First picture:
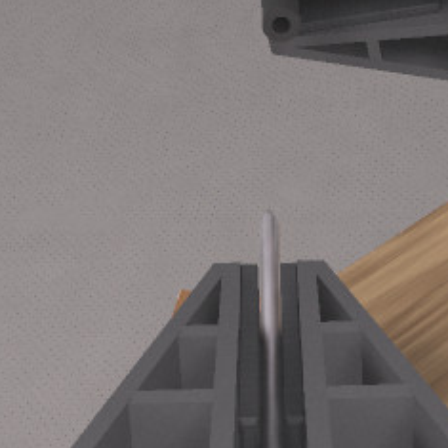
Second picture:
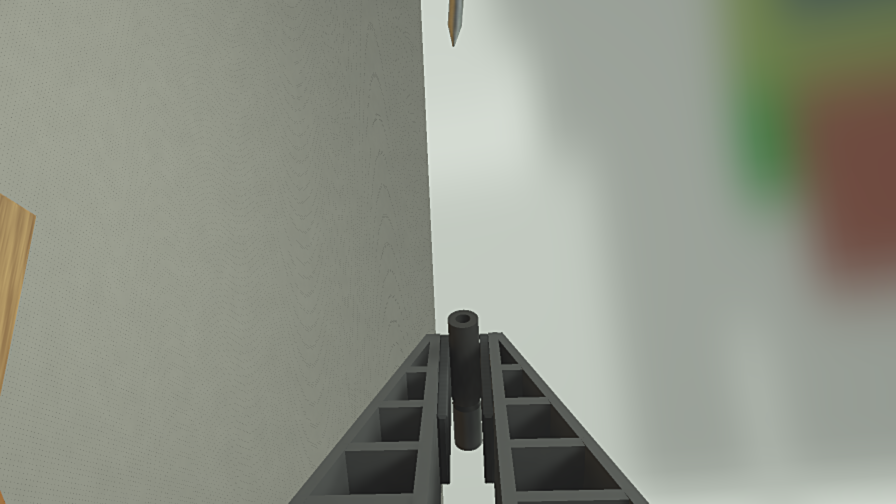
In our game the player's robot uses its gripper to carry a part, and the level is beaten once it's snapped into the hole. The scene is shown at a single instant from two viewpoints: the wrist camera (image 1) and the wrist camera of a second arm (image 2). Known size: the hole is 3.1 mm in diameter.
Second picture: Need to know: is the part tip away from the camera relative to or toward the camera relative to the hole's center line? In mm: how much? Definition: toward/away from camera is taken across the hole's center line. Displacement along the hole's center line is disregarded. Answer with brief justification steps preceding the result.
The second picture: tip at (453, 46), hole at (462, 318)
The first picture: tip at (269, 210), hole at (281, 25)
Let g be the gap along the axis, d the offset away from the second picture's camera, and s the offset to the right in the second picture
s ≈ 0.4 mm
In the second picture it looks 46.3 mm out along the axis: 0.81 g + 0.58 d = 46.3
In the first picture it looks -2.4 mm across the axis (right is positive): -0.98 d - 0.2 s = -2.4
Solving: g = 55.5 mm, d = 2.4 mm
=> away, 2.4 mm
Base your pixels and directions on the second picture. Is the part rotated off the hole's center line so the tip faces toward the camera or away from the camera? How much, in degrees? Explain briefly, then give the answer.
If it were straight, the part would be seen about 75° from end-on
It's seen about 73° from end-on
Its tail end leans 75 - 73 = 2° toward the camera, so its tip points away from the camera
=> away, 2°
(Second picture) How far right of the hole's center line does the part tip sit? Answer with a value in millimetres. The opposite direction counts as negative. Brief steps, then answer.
Tip at (453, 46), hole at (462, 318)
Gap along the axis ≈ 55.2 mm
Pushed straight in, it lands at (464, 311)
Its miss has a component of 2.0 px right
Scale that way ≈ 4.85 px/mm
Offset = 2.0 / 4.85 = 0.4 mm
=> 0.4
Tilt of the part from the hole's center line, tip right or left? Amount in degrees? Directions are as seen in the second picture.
left, 6°
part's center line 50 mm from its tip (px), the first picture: (273, 439)
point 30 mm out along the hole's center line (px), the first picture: (284, 115)
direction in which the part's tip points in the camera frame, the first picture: [0.03, -0.40, 0.92]
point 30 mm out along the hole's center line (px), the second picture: (457, 186)
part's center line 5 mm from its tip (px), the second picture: (455, 17)
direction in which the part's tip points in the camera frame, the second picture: [-0.06, 0.85, 0.53]
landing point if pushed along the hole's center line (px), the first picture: (266, 26)
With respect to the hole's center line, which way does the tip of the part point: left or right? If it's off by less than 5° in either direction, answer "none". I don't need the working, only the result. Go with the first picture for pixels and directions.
none
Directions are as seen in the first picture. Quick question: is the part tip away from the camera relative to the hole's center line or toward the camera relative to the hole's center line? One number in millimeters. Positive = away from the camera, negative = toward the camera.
0.1
